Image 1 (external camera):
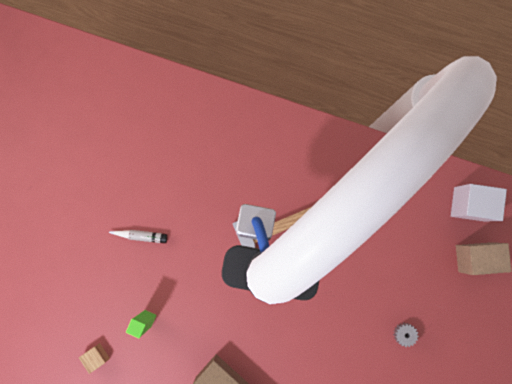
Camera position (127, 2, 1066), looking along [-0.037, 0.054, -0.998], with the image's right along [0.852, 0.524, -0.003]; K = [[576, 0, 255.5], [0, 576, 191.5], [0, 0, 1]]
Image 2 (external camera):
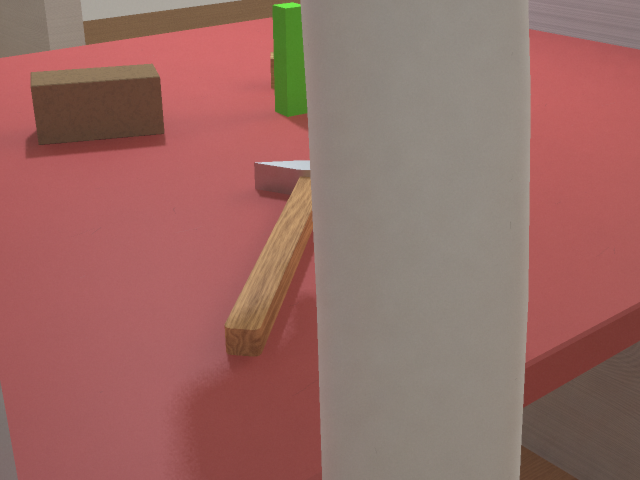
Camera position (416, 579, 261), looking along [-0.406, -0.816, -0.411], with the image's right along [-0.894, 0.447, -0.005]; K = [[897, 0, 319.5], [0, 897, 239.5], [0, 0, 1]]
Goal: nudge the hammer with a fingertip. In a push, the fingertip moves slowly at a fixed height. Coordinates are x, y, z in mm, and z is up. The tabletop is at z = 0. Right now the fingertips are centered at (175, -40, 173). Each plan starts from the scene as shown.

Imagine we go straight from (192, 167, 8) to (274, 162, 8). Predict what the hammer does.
It slides, and turns clockwise by about 10° (seen from above).

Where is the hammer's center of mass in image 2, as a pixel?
(314, 188)

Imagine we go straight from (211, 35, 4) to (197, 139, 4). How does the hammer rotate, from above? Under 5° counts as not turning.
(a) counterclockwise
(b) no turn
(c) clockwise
a

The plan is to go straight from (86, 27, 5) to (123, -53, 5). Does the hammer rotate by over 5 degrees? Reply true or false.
true
